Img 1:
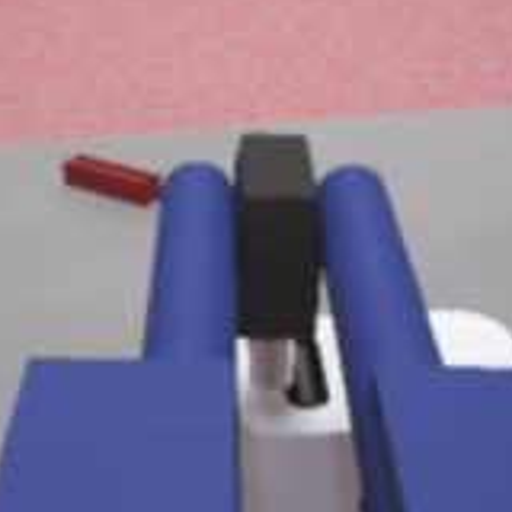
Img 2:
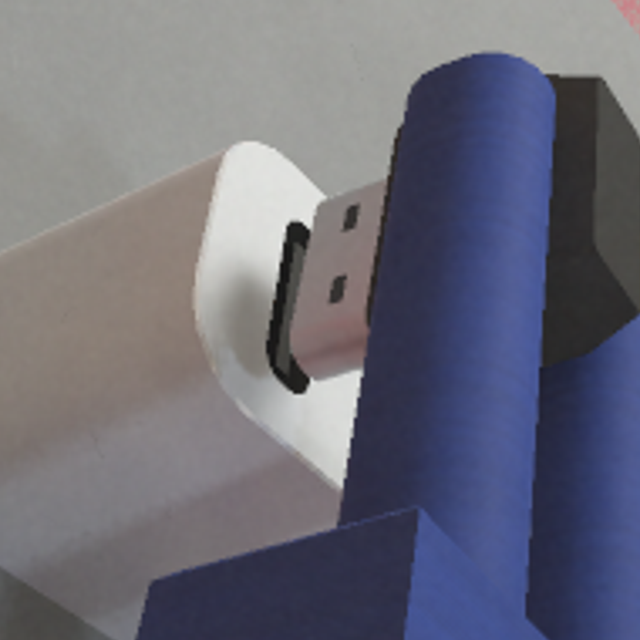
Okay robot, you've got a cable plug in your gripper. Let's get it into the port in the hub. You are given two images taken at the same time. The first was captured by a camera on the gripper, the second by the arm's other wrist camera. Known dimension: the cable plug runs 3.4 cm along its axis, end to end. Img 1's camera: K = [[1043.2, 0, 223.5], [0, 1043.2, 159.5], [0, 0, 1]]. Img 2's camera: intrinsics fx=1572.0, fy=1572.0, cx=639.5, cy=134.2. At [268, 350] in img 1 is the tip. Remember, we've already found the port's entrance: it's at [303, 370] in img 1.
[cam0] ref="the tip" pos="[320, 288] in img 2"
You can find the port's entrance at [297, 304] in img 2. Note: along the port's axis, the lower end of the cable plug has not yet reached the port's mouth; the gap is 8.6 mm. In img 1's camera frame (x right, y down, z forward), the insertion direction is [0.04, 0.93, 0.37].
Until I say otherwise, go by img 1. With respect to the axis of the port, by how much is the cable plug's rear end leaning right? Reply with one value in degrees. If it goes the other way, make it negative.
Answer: 4
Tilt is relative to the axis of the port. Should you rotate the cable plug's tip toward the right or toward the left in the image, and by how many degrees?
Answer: Toward the right, 4°
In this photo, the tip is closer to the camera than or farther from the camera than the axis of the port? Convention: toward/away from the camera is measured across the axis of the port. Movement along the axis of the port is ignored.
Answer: Closer
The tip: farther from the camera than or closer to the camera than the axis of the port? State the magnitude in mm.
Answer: Closer, 6.9 mm
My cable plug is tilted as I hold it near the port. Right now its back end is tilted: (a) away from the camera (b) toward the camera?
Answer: b
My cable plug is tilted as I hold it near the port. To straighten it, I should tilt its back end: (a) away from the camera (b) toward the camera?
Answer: a
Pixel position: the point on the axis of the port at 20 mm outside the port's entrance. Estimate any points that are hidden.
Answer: [302, 270]
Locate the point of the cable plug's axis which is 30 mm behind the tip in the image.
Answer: [276, 188]
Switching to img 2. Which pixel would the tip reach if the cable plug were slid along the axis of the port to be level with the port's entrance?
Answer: [253, 316]
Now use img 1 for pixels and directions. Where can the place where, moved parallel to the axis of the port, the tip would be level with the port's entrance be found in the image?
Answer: [269, 393]
